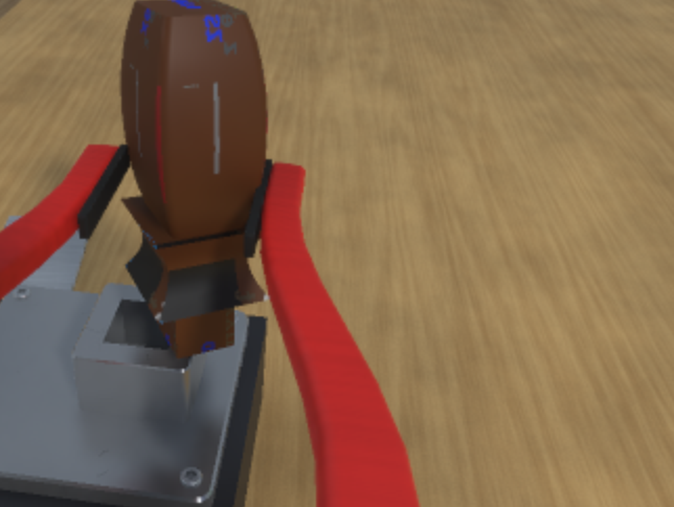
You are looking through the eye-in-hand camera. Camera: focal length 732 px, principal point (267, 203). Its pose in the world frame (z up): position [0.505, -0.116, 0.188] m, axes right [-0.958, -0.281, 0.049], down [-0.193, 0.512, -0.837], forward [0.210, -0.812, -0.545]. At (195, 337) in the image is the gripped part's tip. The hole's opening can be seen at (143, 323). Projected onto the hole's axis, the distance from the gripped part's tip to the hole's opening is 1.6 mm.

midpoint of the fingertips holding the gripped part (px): (196, 161)
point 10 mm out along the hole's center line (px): (142, 293)
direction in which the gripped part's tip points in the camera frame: [-0.02, 0.92, 0.39]
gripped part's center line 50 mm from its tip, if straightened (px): (194, 160)
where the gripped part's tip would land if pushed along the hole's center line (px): (195, 342)
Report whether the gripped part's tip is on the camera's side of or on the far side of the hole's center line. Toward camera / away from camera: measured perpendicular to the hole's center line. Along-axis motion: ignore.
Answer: camera's side
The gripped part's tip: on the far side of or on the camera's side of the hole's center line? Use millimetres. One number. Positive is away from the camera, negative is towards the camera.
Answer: -7.8
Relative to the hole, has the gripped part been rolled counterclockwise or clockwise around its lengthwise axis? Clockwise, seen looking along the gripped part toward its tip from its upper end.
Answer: counterclockwise
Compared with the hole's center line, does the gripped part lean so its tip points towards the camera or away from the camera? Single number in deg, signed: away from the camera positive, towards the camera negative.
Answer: -9.9
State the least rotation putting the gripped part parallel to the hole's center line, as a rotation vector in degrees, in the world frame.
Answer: [-9, -4, 0]
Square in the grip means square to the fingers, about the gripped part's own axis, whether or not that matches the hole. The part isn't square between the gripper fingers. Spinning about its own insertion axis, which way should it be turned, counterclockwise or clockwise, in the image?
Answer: clockwise
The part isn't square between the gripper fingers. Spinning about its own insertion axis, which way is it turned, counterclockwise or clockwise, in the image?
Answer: counterclockwise
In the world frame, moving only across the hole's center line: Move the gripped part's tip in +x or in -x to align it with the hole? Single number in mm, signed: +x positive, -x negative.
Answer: 14.8
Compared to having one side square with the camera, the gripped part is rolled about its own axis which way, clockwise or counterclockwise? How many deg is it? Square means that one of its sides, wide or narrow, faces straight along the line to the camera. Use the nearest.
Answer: counterclockwise, 18.8°
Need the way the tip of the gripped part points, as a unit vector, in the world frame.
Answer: [-0.07, 0.16, -0.99]
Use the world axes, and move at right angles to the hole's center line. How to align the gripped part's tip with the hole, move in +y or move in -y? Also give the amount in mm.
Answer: -y, 2.0 mm
